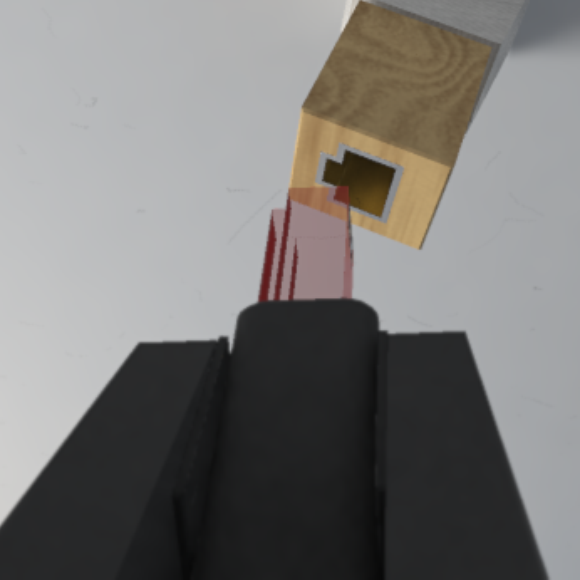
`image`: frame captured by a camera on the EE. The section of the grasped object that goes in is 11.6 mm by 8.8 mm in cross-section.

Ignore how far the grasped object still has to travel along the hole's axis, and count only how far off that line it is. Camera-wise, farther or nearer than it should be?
Nearer
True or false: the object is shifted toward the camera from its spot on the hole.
True
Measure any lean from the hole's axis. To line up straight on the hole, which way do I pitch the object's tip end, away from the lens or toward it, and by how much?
Toward the lens, 12°
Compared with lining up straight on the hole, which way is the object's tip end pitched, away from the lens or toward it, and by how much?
Away from the lens, 12°
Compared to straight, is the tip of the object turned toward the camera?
No
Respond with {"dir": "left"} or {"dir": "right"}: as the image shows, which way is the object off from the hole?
{"dir": "left"}
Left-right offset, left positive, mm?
3 mm
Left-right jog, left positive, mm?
-3 mm
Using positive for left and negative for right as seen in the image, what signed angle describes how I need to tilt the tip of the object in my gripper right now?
-16°
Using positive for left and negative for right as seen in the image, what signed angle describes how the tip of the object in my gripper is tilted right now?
16°
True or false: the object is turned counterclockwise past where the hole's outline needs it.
True
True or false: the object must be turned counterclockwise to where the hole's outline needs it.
False
